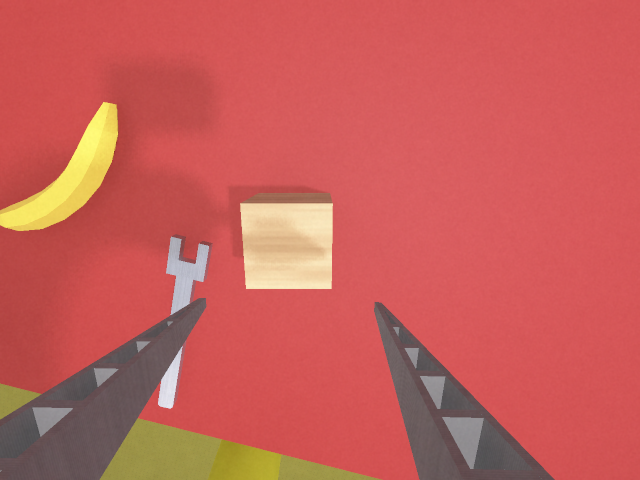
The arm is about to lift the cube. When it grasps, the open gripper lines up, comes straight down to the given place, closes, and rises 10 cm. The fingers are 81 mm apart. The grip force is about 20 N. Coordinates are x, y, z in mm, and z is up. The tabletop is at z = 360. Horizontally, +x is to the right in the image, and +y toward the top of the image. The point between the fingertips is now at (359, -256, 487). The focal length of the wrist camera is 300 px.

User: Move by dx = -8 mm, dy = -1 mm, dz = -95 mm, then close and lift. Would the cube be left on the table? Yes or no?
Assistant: No

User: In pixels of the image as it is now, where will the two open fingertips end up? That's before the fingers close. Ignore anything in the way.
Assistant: (240, 247) and (343, 249)

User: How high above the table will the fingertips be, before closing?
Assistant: 32 mm
